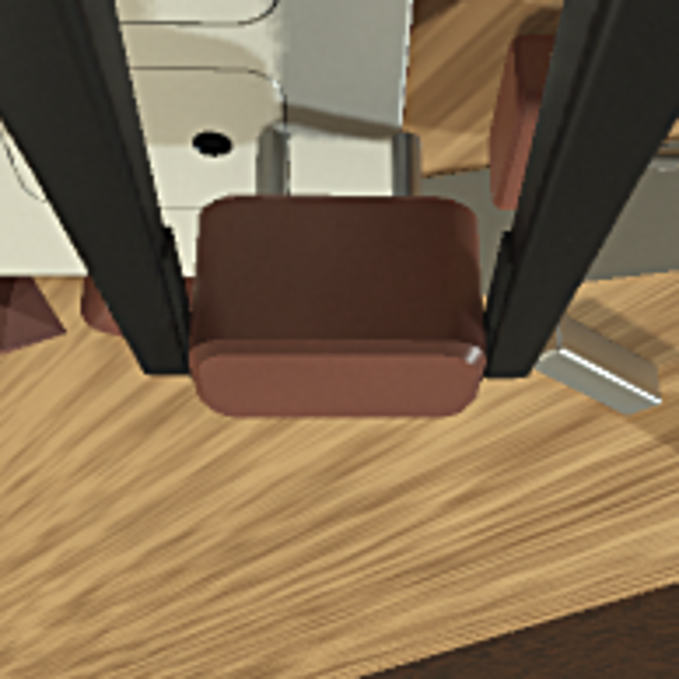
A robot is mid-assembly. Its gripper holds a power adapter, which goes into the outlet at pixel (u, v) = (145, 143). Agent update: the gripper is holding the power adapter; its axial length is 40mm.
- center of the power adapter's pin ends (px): [339, 138]
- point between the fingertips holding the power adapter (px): [337, 365]
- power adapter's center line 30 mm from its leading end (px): [338, 322]
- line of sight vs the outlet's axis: 53°
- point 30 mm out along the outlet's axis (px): [128, 327]
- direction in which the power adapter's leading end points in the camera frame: [-0.01, -0.90, 0.44]
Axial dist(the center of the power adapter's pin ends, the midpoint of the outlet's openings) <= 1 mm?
yes
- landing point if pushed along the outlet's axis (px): [339, 137]
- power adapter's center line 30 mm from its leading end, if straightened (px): [338, 322]
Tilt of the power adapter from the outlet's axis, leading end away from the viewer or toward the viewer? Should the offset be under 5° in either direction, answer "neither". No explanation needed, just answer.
neither
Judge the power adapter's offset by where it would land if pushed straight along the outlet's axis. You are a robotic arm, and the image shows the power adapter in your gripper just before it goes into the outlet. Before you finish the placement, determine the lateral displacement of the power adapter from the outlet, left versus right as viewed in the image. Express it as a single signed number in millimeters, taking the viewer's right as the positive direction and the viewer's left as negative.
+27 mm
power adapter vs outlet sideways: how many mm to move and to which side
27 mm, left
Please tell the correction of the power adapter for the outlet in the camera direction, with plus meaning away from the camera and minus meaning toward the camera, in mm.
+5 mm
